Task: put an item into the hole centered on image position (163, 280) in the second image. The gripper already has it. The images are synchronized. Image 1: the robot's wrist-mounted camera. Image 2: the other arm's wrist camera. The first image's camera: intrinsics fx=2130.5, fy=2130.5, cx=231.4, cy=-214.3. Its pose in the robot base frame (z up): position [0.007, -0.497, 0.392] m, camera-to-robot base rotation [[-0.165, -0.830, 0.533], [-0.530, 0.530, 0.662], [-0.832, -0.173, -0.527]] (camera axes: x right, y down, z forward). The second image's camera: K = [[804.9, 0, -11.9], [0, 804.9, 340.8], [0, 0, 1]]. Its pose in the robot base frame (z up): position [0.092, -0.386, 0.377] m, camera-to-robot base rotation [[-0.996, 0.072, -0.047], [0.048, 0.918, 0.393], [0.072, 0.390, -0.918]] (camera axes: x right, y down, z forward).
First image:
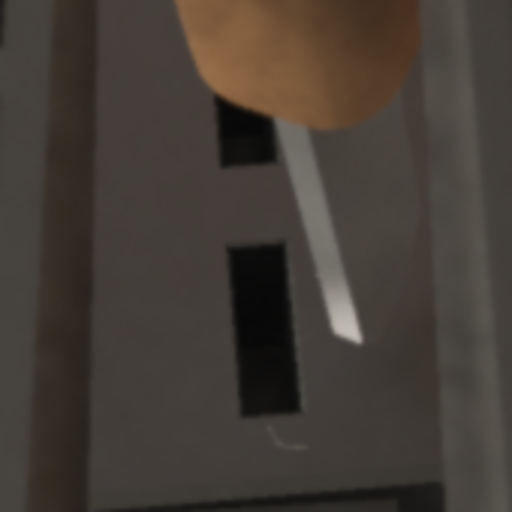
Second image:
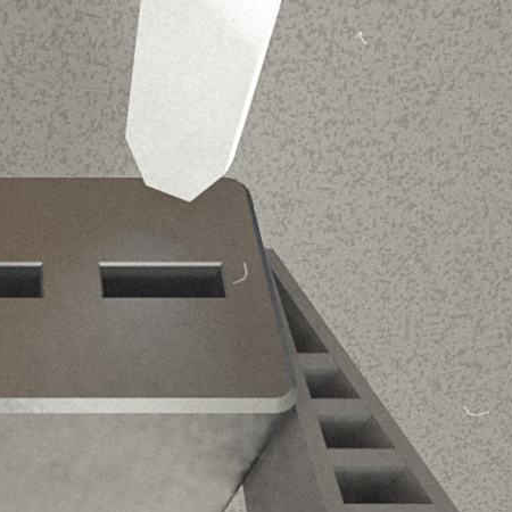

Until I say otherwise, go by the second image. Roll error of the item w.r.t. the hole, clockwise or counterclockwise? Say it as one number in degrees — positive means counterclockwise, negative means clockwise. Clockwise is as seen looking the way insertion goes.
-29
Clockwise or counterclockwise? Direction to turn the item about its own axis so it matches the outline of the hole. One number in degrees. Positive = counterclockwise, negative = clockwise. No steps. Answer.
+29
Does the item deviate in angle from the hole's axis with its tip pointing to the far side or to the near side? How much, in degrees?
8° to the far side
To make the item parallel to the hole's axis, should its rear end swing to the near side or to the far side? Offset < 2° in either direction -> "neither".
Far side
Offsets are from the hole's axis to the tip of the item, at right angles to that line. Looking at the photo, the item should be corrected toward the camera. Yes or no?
Yes
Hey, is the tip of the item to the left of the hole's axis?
Yes
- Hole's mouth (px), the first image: (265,326)
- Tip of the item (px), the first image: (386,308)
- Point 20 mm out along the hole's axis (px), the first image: (264,243)
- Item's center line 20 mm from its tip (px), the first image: (364,206)
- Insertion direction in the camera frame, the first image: [0.02, 0.54, 0.84]
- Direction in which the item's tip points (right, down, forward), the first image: [0.14, 0.59, 0.80]
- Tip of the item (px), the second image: (169,189)
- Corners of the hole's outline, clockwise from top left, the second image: (101,264), (220,264), (226,296), (104,296)
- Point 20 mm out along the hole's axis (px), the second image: (198,160)
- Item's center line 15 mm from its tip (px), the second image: (187,104)
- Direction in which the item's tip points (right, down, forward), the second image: [0.07, 0.44, 0.89]
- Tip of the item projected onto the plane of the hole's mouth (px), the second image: (162,218)
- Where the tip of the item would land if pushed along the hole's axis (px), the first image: (384,328)
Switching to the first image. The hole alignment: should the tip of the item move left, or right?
Left
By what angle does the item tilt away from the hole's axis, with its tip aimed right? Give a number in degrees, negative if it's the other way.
+8
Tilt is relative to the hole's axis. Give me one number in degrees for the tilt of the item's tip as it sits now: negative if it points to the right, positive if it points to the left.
-8°
